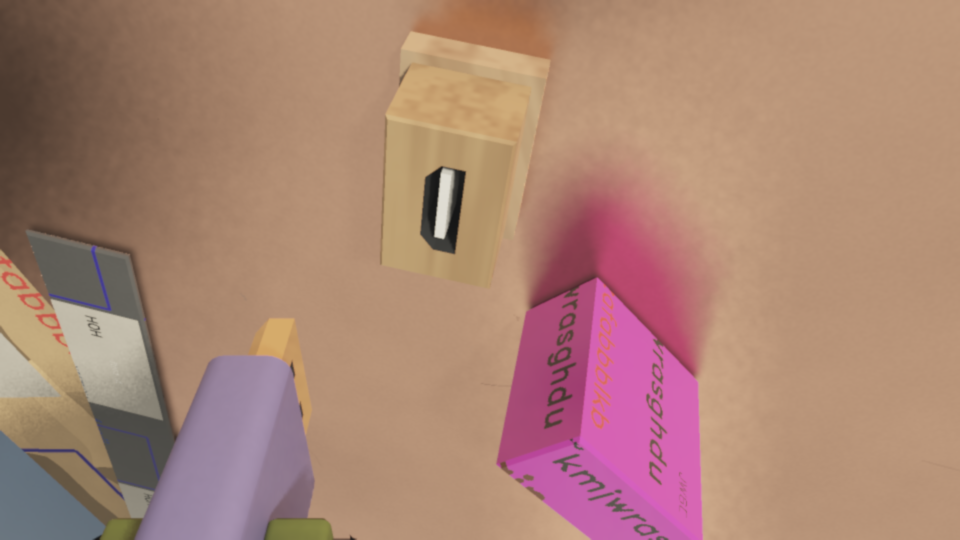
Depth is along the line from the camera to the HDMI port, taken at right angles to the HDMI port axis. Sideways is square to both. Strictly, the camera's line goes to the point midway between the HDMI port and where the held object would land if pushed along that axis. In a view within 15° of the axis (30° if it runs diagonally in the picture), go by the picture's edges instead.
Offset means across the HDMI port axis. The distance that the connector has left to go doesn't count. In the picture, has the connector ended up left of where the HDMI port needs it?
Yes
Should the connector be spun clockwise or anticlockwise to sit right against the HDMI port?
clockwise
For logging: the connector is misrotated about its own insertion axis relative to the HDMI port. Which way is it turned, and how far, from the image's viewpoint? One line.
counterclockwise 7.6 degrees
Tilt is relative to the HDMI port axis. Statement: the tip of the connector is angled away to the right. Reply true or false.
false
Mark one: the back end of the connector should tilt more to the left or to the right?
left
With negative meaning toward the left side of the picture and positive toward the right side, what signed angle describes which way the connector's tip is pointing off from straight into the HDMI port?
-7.2°
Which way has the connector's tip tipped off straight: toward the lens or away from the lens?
Away from the lens, by 10.5°.
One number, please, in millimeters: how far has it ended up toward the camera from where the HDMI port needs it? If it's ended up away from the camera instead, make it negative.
-6 mm
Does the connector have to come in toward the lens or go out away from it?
in
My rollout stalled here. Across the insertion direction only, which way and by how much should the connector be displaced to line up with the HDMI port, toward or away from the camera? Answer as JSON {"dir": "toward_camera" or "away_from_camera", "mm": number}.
{"dir": "toward_camera", "mm": 6}
